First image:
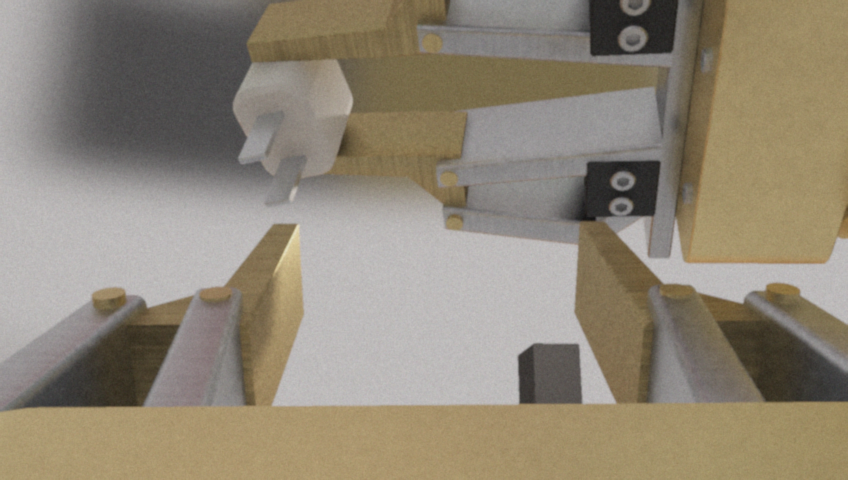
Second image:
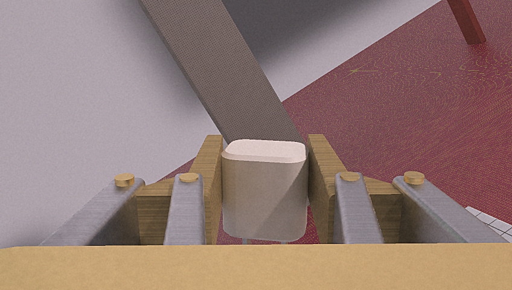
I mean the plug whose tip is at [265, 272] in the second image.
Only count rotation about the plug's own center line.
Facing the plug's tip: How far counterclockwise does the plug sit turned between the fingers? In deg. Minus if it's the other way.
11
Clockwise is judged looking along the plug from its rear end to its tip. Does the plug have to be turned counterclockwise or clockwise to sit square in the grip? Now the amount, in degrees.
11 deg counterclockwise
